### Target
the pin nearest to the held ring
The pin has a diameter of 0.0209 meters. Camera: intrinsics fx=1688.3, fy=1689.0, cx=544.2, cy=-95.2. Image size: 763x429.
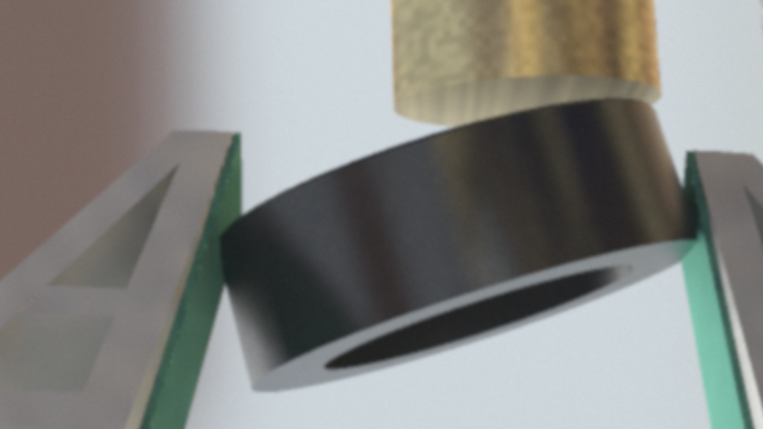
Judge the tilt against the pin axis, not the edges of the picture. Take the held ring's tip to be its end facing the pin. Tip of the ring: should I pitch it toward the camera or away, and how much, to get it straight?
Toward, 2°

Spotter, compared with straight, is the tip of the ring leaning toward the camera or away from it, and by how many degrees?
Away from the camera, 2°

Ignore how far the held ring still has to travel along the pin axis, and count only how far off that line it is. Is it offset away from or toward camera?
Away

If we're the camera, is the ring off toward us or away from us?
away from us

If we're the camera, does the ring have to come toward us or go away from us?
toward us

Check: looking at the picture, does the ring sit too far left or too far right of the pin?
Too far left

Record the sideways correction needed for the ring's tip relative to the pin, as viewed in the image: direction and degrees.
Right, 14°

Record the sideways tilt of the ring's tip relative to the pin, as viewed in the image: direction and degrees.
Left, 14°

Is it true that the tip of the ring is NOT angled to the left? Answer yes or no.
no
